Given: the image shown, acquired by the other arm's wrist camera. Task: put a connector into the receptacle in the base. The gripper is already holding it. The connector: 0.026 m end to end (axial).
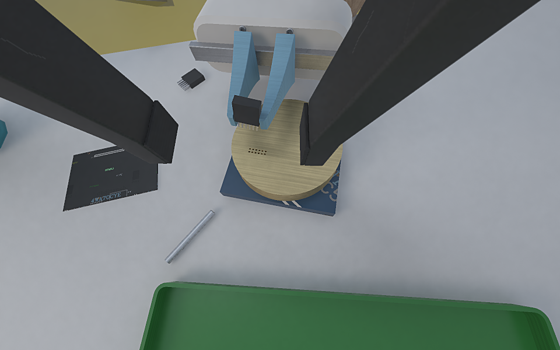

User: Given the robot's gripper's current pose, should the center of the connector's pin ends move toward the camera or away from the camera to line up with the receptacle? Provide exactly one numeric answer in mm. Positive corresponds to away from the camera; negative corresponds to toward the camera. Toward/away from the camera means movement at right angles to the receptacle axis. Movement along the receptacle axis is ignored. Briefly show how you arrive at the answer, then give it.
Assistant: Leading end at (248, 127), receptacle at (257, 151)
Gap along the axis ≈ 22.5 mm
Pushed straight in, it lands at (253, 144)
Its miss has a component of 8.0 px away from the camera
Scale that way ≈ 1.09 px/mm
Offset = 8.0 / 1.09 = 7.3 mm
So: -7.3
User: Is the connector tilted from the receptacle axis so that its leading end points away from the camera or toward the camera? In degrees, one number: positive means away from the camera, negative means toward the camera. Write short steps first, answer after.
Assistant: If it were straight, the connector would be seen about 38° from end-on
It's seen about 34° from end-on
Its back end leans 38 - 34 = 4° toward the camera, so its leading end points away from the camera
So: 4
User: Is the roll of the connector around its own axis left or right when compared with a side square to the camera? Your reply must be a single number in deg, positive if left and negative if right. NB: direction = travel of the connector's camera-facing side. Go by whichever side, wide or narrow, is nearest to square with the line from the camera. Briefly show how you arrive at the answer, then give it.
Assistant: Across its leading end, its midline runs from (238, 124) to (257, 129)
Square to the camera, that would run from (238, 127) to (258, 126)
So it's rolled about 17° left
So: 17
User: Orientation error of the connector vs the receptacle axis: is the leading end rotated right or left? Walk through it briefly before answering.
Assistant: Leading end at (248, 127)
20 mm back along its center line: (247, 108)
If it were straight, that would be at (242, 107)
The difference has a component of 4.4 px right
At about 1.65 px/mm, that's 4.4 / 1.65 = 2.7 mm
Its back end leans asin(2.7 / 20) = 8° that way, so its leading end points left
So: Left
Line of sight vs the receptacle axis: 31°
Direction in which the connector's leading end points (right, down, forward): [-0.10, 0.36, 0.93]
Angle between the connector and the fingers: 92°
